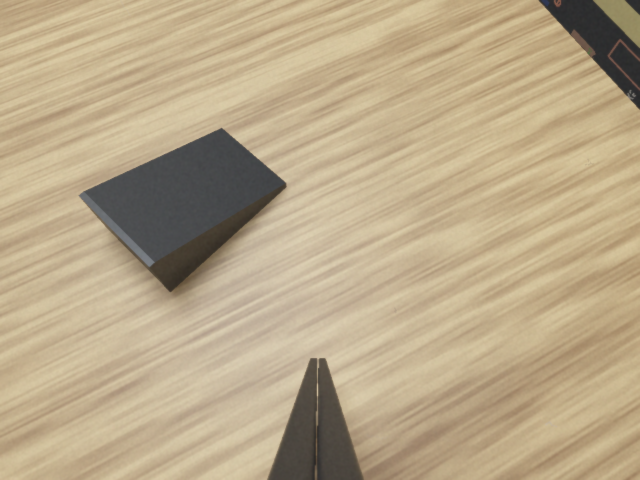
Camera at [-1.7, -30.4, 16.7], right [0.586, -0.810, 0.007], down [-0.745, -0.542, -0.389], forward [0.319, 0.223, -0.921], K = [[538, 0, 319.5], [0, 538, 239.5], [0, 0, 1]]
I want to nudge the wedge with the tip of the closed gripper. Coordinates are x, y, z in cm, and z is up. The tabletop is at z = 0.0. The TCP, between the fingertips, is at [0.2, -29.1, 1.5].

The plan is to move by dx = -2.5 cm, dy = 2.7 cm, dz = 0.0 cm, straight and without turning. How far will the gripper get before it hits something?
All the way
